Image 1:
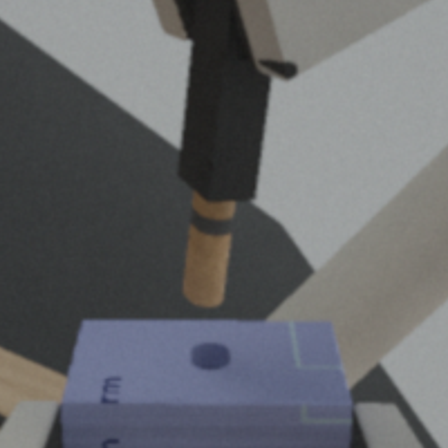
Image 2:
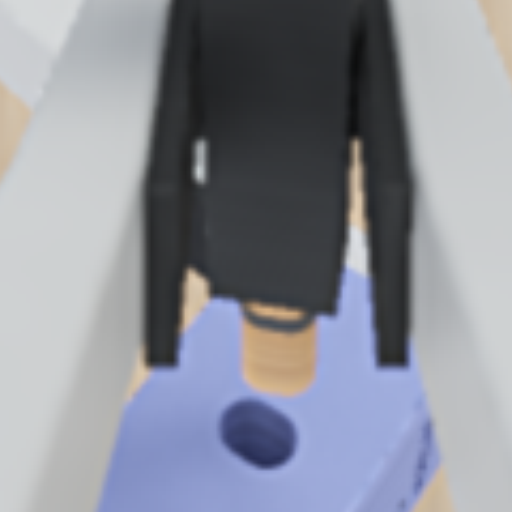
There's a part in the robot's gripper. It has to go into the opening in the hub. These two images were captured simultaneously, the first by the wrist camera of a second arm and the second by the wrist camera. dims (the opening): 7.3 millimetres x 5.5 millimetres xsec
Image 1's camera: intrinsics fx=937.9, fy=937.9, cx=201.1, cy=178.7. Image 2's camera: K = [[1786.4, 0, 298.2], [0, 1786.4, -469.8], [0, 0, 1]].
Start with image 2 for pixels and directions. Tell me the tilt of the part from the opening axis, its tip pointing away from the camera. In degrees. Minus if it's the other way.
6

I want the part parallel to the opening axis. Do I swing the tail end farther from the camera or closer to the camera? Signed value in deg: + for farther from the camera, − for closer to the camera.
6

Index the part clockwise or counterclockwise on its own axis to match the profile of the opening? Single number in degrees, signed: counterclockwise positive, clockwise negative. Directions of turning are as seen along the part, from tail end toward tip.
-24

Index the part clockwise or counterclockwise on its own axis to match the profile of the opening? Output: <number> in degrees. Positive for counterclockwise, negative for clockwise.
-24

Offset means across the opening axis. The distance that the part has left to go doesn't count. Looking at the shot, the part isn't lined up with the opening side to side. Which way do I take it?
Left

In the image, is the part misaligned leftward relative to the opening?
No

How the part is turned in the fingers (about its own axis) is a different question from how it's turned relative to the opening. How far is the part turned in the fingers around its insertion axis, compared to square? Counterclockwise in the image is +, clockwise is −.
-10°

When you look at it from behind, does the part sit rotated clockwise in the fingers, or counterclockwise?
clockwise

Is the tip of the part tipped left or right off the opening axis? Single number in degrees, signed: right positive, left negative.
2

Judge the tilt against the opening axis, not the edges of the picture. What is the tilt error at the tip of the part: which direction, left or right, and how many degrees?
Right, 2°

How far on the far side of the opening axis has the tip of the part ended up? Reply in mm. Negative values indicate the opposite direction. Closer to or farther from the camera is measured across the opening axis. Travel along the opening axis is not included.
0.5
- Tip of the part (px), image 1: (202, 296)
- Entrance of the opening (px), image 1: (210, 356)
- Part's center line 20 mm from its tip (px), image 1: (219, 156)
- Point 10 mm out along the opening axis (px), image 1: (210, 290)
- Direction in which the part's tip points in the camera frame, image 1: [-0.11, 0.94, 0.32]
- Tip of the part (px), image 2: (278, 368)
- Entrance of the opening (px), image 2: (258, 432)
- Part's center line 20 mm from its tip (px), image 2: (279, 238)
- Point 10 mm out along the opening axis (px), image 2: (262, 363)
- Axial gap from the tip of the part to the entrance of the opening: 8.7 mm
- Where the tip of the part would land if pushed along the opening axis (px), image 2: (274, 429)
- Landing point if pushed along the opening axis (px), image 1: (202, 352)

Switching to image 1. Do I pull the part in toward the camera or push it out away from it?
Pull it in toward the camera, 1.0 mm.

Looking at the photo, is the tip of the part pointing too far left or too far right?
It's pointing too far left.

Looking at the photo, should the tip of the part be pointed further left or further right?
It should be pointed further right.
